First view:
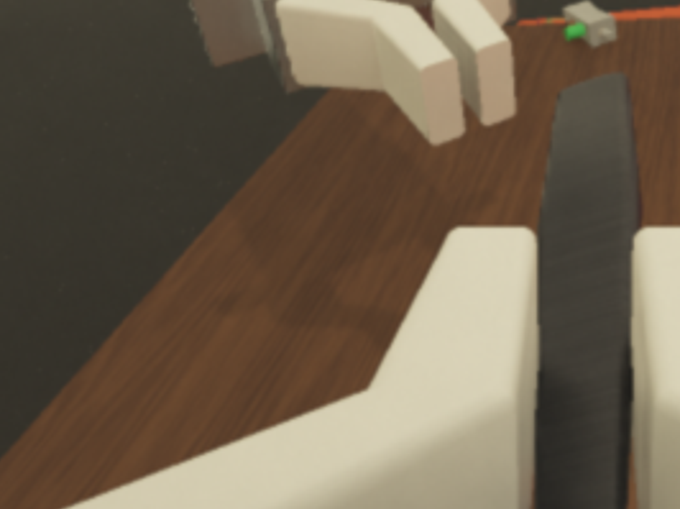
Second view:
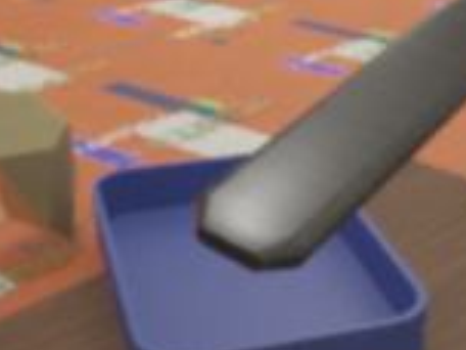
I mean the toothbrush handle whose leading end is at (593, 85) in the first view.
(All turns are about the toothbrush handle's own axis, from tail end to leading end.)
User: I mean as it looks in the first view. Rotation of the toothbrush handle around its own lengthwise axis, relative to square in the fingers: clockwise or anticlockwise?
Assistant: anticlockwise

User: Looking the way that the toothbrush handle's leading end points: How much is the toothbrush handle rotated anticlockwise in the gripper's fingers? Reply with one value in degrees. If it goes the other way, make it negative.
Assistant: 19.2

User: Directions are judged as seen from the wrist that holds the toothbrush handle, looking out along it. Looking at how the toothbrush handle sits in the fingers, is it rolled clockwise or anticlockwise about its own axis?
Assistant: anticlockwise
